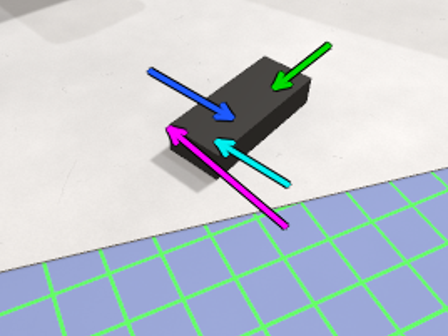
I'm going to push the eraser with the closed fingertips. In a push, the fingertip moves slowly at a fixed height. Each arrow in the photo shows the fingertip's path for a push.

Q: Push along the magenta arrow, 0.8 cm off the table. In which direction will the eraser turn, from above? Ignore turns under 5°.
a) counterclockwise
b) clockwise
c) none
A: b
